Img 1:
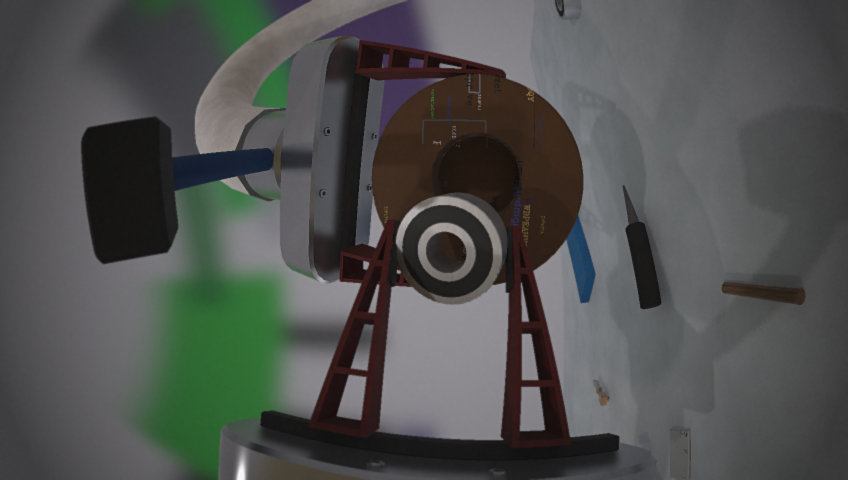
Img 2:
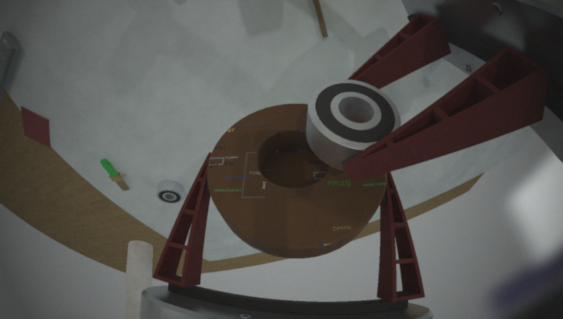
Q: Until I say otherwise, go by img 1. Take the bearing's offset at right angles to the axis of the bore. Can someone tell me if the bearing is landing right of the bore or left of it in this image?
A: It's landing left of it.
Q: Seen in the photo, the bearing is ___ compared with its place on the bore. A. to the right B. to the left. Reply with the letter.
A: B
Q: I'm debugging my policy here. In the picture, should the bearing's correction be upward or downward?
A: Upward
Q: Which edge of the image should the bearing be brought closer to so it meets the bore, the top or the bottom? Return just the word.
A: top
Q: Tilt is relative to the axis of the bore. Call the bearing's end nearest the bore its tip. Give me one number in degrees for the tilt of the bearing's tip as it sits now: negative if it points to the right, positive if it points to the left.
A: -8°
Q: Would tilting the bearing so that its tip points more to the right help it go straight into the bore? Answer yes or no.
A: no
